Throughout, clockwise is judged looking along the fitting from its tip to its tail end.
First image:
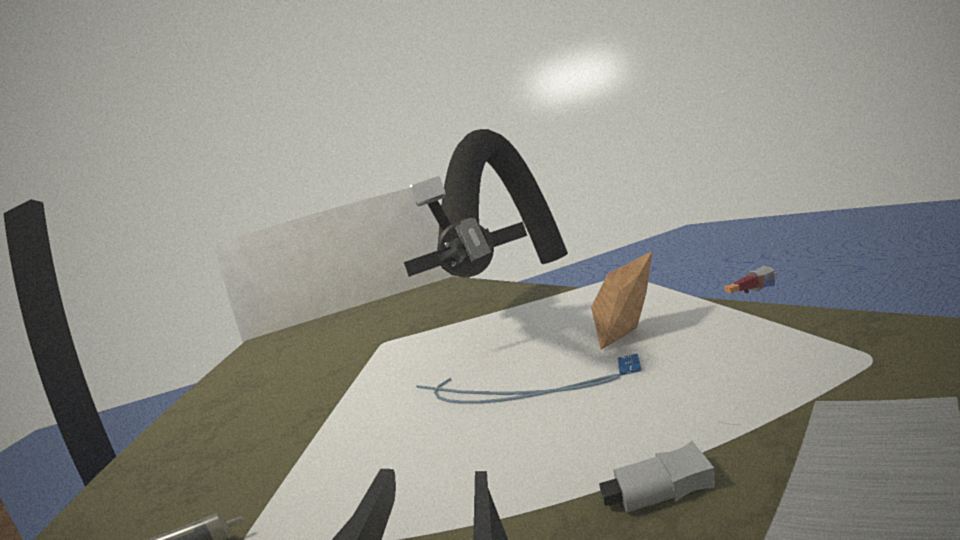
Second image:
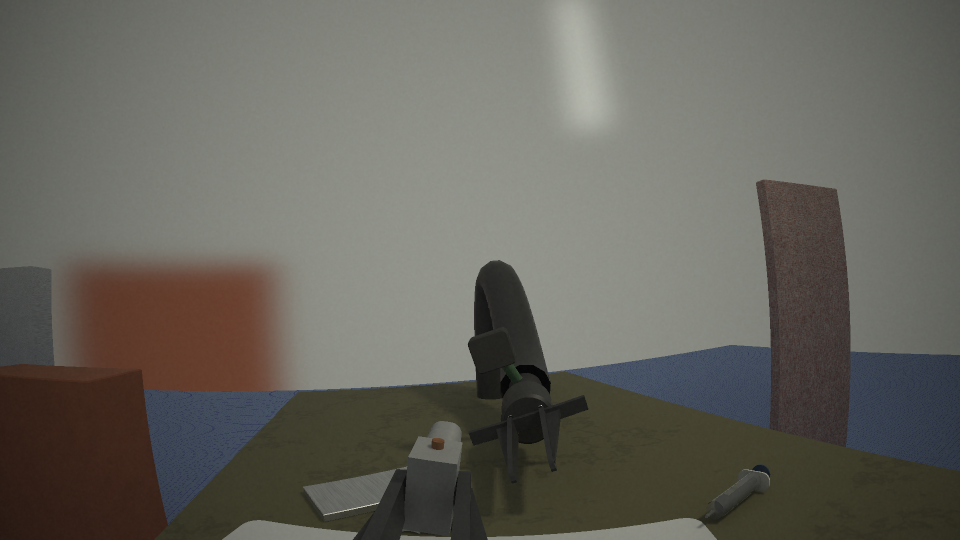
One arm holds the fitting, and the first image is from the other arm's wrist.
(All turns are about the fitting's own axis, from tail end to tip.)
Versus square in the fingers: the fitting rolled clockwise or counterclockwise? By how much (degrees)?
counterclockwise, 7 degrees
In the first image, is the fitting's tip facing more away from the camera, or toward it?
toward
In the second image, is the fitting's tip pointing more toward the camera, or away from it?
away
